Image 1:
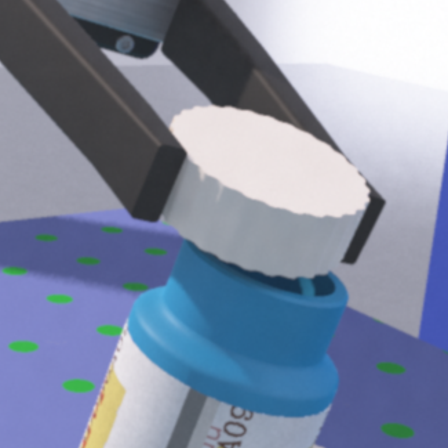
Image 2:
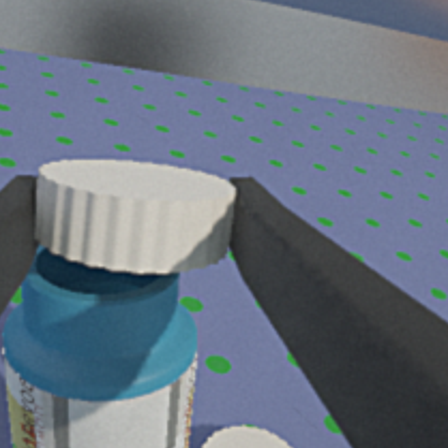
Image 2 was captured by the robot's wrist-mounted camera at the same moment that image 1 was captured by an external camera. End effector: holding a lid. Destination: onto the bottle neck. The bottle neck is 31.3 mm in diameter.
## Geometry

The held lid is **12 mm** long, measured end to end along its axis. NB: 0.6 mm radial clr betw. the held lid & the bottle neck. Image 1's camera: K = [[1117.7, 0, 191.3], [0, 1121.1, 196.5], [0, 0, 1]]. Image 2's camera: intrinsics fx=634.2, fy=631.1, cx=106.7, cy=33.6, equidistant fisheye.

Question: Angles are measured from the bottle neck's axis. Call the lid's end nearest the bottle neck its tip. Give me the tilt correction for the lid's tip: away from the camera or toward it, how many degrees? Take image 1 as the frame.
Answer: Toward the camera, 11°

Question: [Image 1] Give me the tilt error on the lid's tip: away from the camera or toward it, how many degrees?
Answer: Away from the camera, 11°

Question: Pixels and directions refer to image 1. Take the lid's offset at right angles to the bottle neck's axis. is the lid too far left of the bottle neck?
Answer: yes
